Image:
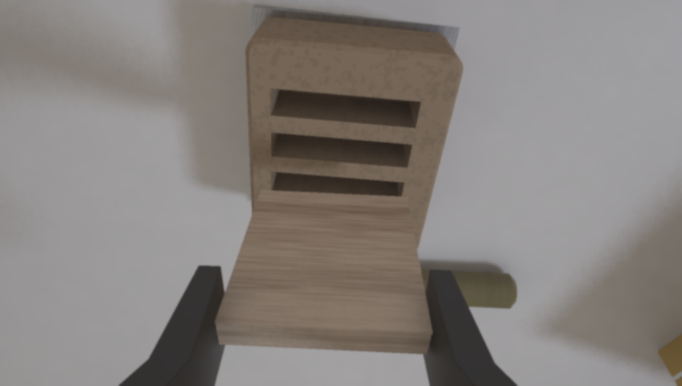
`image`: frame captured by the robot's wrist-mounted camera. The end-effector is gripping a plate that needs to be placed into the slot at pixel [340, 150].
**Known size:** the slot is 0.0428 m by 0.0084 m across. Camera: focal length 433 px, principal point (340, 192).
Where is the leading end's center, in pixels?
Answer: (333, 202)
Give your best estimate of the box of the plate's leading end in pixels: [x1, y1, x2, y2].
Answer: [260, 189, 407, 215]
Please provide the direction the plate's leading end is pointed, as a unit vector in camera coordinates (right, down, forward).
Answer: [0.03, -0.54, 0.84]
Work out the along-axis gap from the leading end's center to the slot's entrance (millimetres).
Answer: 18 mm
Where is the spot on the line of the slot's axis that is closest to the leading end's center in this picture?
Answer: (339, 182)
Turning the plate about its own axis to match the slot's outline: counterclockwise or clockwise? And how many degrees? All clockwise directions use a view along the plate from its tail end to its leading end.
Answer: clockwise, 2.9°
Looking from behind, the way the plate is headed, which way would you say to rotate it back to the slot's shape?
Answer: Clockwise.
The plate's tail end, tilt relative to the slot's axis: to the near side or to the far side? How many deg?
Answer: near side, 2.4°
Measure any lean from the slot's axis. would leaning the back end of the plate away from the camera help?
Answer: yes
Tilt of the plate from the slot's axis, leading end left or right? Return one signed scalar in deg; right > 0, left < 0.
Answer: 0.7
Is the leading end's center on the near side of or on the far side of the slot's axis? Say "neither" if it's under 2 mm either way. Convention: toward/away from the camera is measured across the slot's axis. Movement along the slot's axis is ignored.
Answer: far side
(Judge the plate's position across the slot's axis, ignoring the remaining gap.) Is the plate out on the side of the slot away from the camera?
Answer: Yes
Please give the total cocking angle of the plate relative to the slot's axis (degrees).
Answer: 2.5°
